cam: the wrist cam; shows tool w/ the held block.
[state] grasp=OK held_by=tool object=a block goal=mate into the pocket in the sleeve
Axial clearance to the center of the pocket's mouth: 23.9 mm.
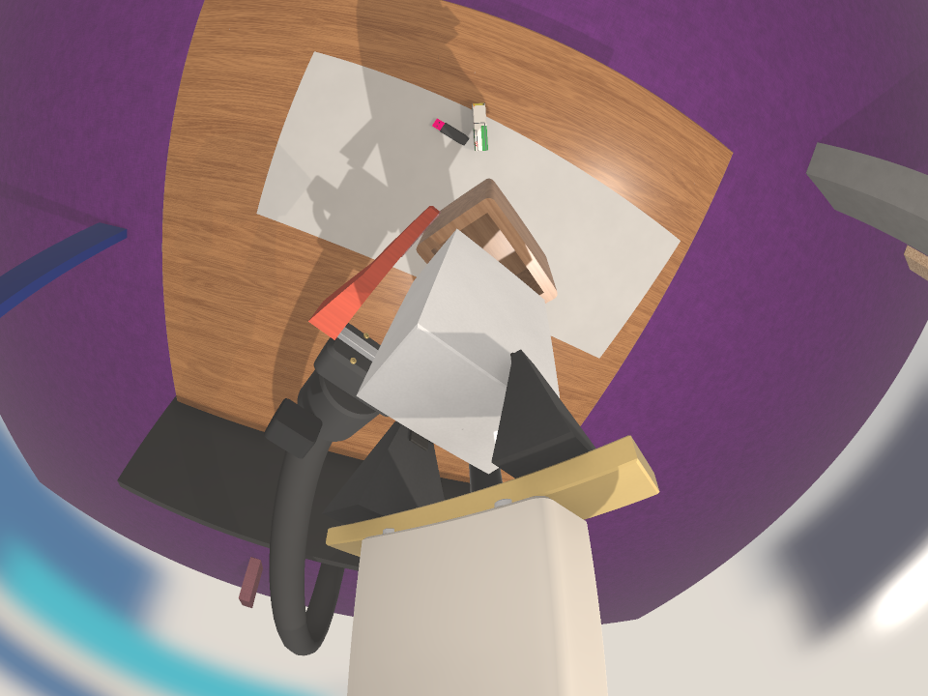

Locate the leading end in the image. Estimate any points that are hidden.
[478, 289]
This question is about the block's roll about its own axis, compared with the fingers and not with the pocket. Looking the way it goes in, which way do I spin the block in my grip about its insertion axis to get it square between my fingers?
Clockwise
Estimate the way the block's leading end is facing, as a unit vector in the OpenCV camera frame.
[0.10, -0.57, 0.81]
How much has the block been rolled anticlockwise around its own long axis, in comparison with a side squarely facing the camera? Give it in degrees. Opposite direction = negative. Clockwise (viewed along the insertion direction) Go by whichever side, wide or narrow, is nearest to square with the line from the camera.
-31
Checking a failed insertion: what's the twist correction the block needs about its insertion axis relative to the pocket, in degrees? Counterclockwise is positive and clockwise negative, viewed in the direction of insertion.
-15°
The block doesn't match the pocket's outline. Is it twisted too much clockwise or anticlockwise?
anticlockwise
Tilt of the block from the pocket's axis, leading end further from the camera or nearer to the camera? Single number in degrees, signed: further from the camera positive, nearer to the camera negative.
2
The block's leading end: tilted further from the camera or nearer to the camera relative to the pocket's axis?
further
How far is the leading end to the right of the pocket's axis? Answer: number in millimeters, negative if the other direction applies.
-4.8
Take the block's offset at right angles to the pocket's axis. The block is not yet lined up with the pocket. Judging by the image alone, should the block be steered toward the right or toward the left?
Toward the right
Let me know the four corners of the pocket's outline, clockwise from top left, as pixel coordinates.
[430, 250], [487, 212], [544, 292], [490, 322]
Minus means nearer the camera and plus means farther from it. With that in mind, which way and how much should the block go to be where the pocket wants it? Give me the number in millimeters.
+1.7 mm
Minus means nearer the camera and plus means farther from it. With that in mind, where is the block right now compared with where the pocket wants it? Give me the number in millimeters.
-1.7 mm
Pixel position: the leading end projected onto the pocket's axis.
[488, 293]
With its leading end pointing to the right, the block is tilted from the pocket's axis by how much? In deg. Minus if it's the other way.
2
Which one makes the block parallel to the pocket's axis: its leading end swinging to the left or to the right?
left
